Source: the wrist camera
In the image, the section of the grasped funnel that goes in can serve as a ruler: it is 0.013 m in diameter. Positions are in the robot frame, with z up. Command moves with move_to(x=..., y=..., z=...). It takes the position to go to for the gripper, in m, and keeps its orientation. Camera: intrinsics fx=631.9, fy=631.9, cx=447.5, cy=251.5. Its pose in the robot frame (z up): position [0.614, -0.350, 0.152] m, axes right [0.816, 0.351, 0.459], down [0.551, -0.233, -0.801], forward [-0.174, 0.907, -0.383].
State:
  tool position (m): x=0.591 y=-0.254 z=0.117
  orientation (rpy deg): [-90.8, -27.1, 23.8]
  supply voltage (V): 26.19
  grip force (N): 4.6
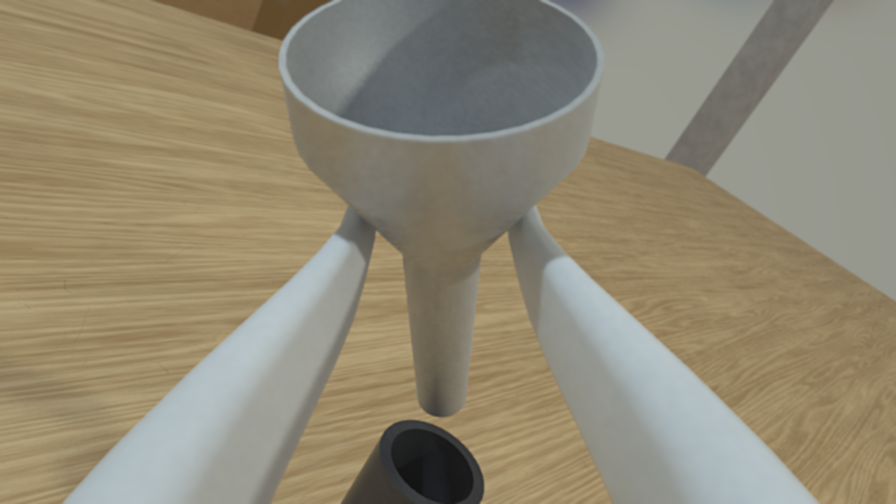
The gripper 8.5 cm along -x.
move_to(x=0.506, y=-0.254, z=0.117)
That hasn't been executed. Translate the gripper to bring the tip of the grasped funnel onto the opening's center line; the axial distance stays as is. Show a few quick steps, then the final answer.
Now at x=0.591 y=-0.254 z=0.117
Move by x=0.007 y=-0.009 z=0.000
x: 0.591 + 0.007 = 0.598
y: -0.254 - 0.009 = -0.263
z: 0.117 + 0.000 = 0.117
Answer: move_to(x=0.598, y=-0.263, z=0.117)
